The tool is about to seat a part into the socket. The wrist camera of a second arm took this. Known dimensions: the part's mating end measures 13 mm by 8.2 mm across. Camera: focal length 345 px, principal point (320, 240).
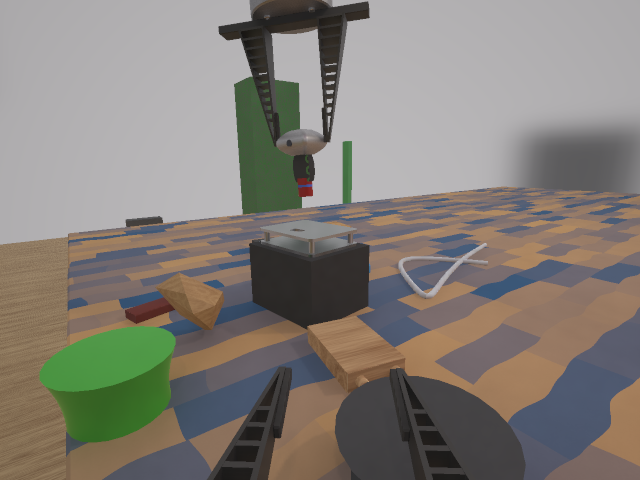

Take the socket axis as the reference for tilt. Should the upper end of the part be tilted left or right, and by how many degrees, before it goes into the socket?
Right, 3 degrees
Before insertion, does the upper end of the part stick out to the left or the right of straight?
left
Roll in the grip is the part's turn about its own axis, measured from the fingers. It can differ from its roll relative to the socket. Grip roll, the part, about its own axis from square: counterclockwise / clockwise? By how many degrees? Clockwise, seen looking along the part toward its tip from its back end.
Can't tell exactly from this view: probably between 38° clockwise and 8° clockwise. A closer look or another angle would help.
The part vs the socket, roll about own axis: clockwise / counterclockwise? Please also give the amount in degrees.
Hard to tell from this view: probably between 4° counterclockwise and 34° counterclockwise. I'd look again from closer, or from another side.
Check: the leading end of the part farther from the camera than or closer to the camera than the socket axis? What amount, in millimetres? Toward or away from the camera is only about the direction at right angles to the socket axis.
Can't tell exactly from this view: probably between 15.0 mm closer and 4.0 mm farther. I'd look again from closer, or from another side.
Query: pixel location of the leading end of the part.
(305, 196)
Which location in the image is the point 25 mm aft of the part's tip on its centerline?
(303, 165)
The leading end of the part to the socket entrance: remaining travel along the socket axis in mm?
28.7 mm
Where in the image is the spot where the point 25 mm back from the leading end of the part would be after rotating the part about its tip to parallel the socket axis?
(305, 165)
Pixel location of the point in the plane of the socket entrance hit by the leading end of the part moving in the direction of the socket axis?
(306, 230)
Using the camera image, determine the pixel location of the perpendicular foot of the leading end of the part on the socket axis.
(296, 196)
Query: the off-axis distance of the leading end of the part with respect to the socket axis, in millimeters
8.1
